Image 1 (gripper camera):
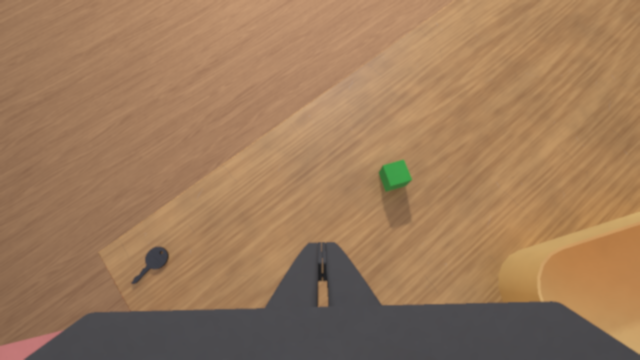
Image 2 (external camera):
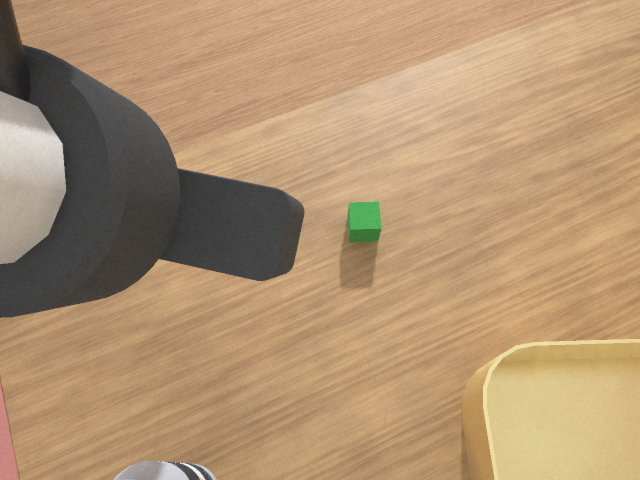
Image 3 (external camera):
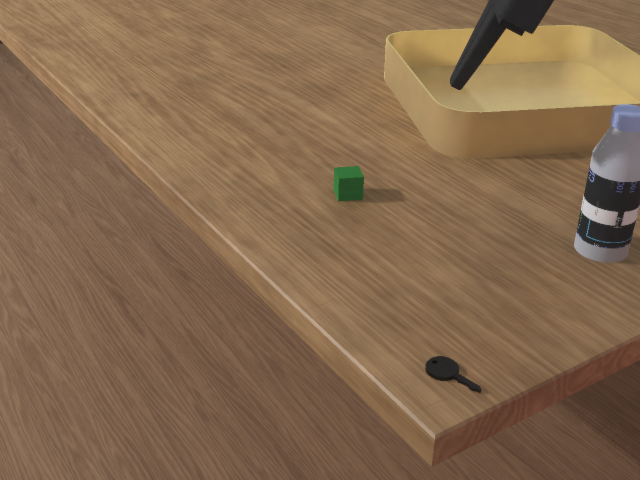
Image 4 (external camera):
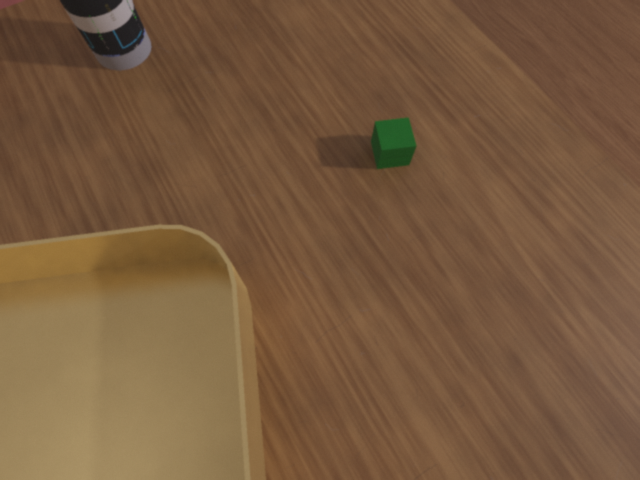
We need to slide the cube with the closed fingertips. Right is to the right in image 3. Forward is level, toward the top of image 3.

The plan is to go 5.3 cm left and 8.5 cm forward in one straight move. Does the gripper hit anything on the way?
No
